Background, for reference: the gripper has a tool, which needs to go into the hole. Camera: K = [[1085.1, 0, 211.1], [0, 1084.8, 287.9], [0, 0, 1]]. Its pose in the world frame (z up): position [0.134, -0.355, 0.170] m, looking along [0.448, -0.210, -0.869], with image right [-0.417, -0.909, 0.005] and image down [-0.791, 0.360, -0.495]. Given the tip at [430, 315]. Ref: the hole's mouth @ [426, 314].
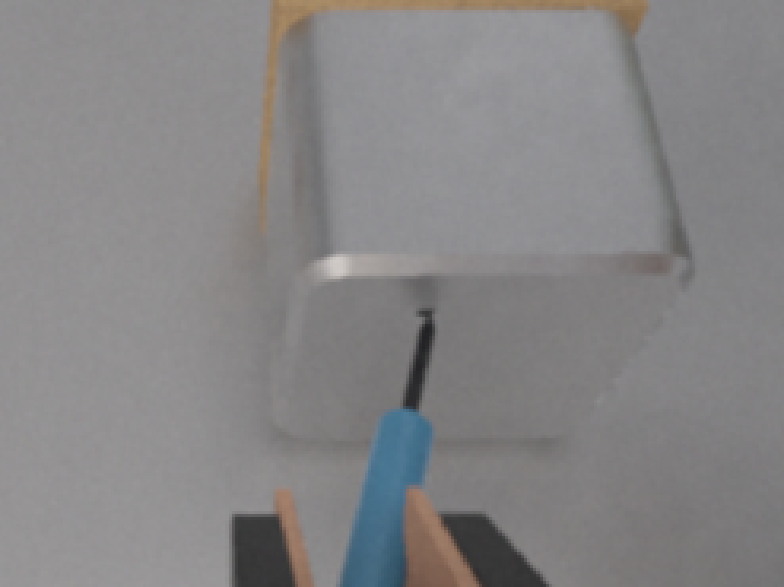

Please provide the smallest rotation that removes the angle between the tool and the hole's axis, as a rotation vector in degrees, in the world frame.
[-9, -20, 18]
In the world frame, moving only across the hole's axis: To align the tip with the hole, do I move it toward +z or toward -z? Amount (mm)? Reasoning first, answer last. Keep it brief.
Move to the right ≈ -0.6 mm, along [-0.40, -0.89, 0.23]
Move away from the viewer ≈ 0.9 mm, along [-0.09, -0.21, -0.97]
z: -0.6 × 0.23 + 0.9 × -0.97 = -1.0 mm
Answer: 1.0 mm -z
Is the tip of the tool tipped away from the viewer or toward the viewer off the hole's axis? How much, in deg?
26 degrees away
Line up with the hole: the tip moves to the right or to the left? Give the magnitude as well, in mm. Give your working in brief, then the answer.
Tip at [430, 315], hole at [426, 314]
Gap along the axis ≈ 0.6 mm
Pushed straight in, it lands at [430, 311]
Its miss has a component of 4.7 px to the right
Scale that way ≈ 7.46 px/mm
Offset = 4.7 / 7.46 = 0.6 mm
Answer: 0.6 mm left
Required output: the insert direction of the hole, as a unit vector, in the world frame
[0.91, -0.41, 0.00]
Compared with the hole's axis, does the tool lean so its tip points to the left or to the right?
Right
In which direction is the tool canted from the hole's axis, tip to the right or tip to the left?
Right
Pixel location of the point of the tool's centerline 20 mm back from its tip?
[409, 414]
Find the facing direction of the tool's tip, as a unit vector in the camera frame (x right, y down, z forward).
[0.29, -0.59, 0.76]
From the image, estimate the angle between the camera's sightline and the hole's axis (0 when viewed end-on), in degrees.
62
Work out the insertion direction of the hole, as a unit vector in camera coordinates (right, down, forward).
[-0.01, -0.87, 0.49]
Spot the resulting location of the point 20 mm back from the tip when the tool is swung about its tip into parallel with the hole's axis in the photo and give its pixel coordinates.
[448, 454]
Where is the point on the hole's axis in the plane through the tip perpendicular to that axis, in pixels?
[426, 318]
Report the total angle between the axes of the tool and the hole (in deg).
28
